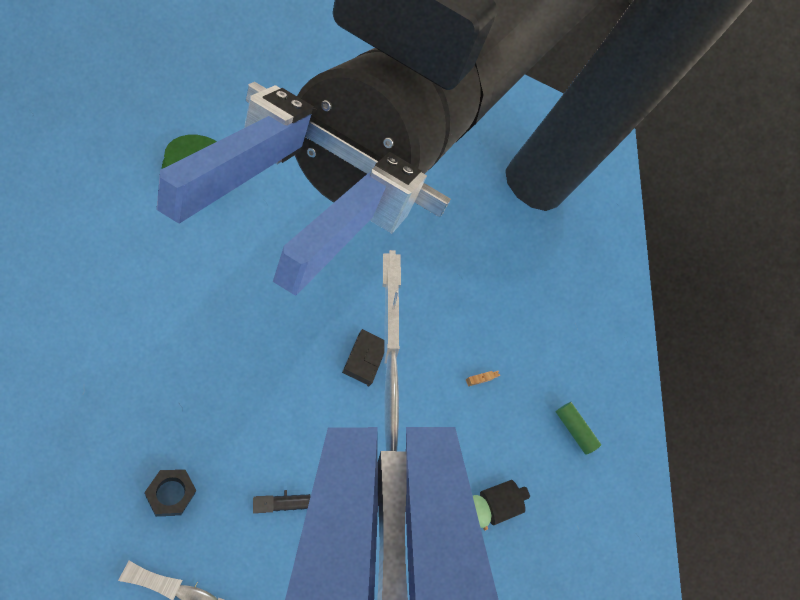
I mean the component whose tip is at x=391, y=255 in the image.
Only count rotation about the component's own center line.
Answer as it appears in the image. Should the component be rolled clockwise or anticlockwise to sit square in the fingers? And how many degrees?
anticlockwise, 7°
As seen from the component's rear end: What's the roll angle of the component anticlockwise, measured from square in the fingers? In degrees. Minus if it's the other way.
-7
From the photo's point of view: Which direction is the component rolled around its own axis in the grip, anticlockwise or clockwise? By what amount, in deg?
clockwise, 7°
